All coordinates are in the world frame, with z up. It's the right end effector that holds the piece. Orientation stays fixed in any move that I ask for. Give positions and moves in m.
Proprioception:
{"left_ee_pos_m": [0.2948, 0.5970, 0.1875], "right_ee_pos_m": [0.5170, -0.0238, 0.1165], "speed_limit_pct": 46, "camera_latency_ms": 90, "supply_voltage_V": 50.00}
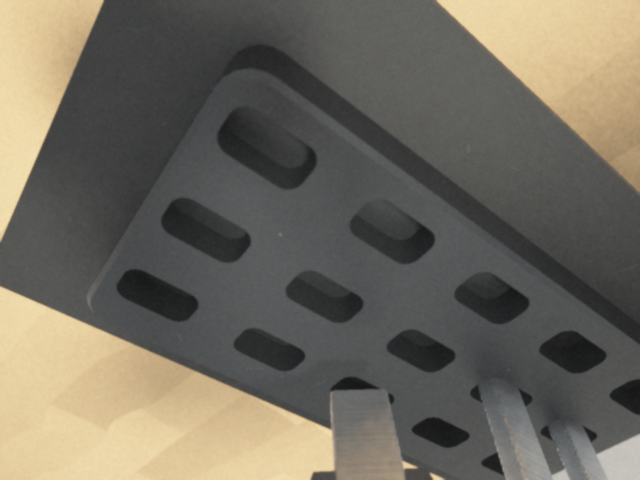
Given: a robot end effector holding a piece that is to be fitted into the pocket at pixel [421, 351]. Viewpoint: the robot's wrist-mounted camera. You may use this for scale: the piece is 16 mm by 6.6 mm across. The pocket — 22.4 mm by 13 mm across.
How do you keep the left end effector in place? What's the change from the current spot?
[0.0000, 0.0000, 0.0000]

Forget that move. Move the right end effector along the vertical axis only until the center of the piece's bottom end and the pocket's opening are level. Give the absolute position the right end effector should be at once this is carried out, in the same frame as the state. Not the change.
[0.5170, -0.0238, 0.0987]
